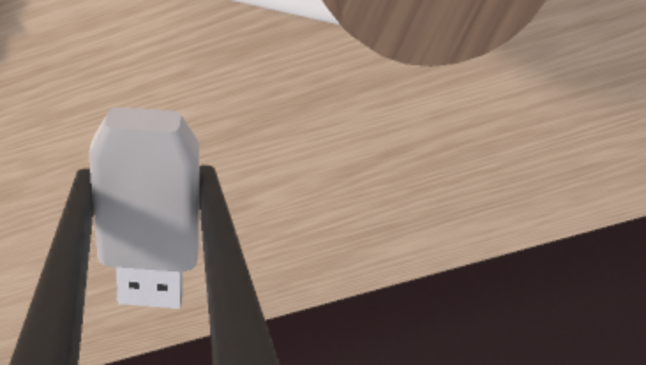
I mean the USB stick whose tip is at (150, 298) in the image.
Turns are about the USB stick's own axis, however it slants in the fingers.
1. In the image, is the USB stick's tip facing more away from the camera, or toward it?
Away
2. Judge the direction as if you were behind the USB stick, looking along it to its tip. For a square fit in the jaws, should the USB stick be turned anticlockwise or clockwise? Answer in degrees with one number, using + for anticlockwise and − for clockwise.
9
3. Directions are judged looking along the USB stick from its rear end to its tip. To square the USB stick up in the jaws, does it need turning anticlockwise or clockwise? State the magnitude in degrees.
9 degrees anticlockwise
